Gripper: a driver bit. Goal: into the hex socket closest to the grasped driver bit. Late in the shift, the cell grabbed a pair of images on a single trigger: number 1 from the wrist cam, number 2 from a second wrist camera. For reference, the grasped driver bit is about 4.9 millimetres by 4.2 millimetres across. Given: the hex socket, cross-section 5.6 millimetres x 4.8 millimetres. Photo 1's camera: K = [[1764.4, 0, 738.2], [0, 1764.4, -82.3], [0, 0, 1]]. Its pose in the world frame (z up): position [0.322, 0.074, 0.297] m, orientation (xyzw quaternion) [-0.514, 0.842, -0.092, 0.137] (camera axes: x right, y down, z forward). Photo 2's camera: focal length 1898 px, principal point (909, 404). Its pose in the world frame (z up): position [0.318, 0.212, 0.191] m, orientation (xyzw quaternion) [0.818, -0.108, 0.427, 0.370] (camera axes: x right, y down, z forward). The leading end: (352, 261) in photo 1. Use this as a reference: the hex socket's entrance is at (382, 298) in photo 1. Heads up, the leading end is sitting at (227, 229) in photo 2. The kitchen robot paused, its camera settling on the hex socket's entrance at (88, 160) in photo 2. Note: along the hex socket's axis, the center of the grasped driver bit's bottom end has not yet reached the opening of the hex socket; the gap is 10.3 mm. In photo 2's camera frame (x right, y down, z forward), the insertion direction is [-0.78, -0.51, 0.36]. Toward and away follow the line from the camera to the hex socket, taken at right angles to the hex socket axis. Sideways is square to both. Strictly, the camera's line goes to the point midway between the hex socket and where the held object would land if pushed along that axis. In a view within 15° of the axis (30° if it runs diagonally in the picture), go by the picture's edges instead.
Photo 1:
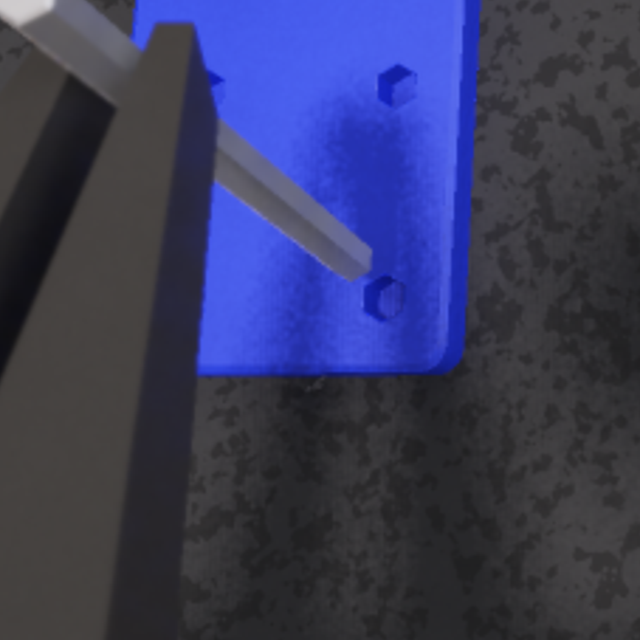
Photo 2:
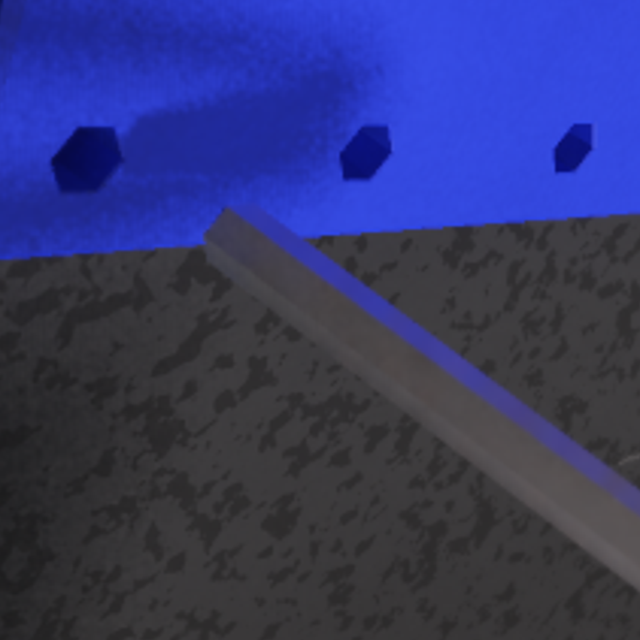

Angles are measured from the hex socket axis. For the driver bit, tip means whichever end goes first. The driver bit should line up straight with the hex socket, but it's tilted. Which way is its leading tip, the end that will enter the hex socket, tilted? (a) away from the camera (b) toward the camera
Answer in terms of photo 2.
b

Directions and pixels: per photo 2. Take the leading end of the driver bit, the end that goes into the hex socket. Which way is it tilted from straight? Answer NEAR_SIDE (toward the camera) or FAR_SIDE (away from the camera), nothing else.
NEAR_SIDE

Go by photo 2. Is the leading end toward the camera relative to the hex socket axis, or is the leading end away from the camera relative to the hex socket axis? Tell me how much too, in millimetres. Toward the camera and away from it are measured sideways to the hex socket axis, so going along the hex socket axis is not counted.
2.6 mm away

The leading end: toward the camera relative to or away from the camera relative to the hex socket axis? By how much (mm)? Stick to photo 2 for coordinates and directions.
2.6 mm away

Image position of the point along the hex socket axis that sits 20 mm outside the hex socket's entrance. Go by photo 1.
(321, 280)

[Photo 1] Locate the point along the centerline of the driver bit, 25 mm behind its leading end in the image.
(286, 206)

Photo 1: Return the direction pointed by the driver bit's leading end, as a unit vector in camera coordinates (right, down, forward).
[0.06, 0.39, 0.92]

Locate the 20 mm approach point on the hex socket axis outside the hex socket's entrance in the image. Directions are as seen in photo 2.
(287, 309)

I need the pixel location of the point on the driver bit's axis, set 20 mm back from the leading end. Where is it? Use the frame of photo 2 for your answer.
(450, 397)

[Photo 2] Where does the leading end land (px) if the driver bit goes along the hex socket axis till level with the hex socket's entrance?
(129, 156)

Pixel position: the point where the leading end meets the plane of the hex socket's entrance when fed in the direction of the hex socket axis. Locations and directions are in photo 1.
(383, 271)

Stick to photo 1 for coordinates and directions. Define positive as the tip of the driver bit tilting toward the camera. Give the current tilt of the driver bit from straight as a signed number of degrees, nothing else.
-2.3

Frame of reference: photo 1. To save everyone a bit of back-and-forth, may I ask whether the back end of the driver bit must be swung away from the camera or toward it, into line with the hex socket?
Away
